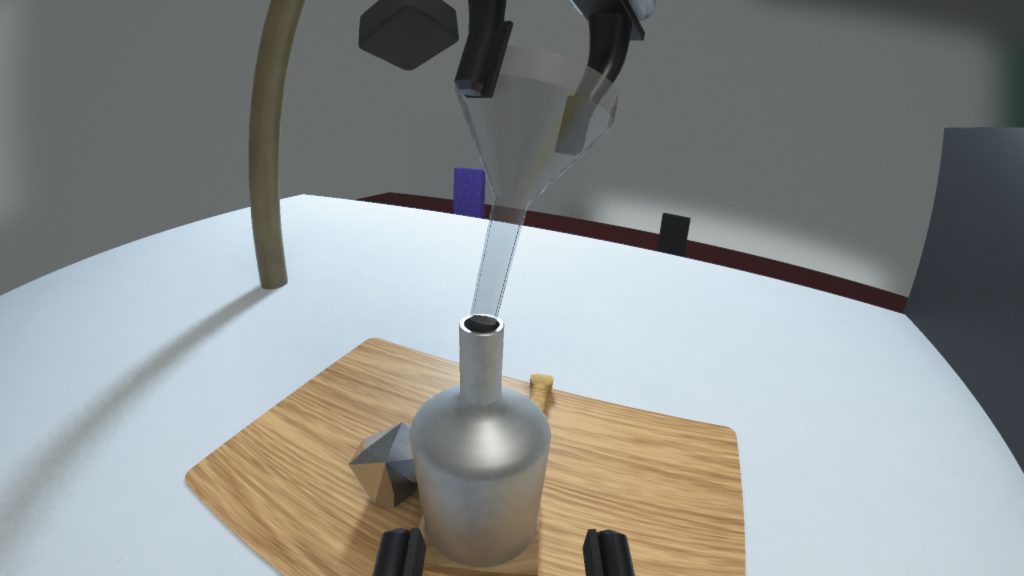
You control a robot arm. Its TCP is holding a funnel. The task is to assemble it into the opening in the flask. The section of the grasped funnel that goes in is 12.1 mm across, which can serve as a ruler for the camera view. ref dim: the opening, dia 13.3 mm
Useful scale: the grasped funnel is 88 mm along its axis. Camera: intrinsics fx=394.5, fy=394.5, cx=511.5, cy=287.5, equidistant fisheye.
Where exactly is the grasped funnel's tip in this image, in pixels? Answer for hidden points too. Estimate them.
x=482, y=320

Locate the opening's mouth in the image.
x=481, y=323

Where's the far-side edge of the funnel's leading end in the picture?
x=482, y=317

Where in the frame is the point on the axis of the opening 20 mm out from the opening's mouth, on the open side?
x=482, y=272

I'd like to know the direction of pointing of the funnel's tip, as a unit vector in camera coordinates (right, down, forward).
[-0.23, 0.96, 0.15]

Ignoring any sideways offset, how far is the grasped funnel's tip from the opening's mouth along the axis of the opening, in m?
0.002 m

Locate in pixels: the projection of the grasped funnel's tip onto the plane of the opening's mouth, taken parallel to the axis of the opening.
x=482, y=324

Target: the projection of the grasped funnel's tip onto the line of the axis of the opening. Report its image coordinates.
x=481, y=319

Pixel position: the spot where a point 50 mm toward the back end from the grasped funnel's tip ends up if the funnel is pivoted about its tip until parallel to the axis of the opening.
x=486, y=179

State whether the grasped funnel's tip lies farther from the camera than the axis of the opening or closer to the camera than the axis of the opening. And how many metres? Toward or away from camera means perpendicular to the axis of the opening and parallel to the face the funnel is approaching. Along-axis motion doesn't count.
0.000 m

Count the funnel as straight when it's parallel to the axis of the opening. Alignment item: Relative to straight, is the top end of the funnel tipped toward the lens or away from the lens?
The top end is tipped 13° away from the lens.

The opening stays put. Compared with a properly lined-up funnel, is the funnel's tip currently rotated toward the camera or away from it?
The tip is rotated 13° toward the camera.

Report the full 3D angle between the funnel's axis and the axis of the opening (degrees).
18°
